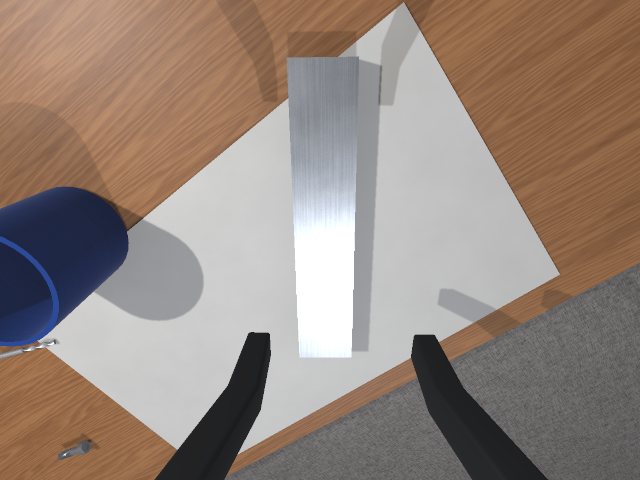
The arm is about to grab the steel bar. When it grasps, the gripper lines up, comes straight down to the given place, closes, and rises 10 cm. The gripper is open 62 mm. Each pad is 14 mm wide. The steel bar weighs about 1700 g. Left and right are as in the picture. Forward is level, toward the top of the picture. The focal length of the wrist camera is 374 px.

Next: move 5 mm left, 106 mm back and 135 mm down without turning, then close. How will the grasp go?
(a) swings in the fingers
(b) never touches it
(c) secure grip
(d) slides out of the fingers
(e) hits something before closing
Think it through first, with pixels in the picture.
Open fingertips: (290, 343) and (360, 343)
Their height above the table: 11 mm
Way in: clear.
The fingers overlap it by 10 mm from their tips.
Width at the pads: 44 mm
Once gripped, the pads press on it head-on.
Weight: about 1700 g
Center of mass: (324, 226), 110 mm horizontally from the middle of where it's gripped
That's more twist than the pads can resist.
Answer: a
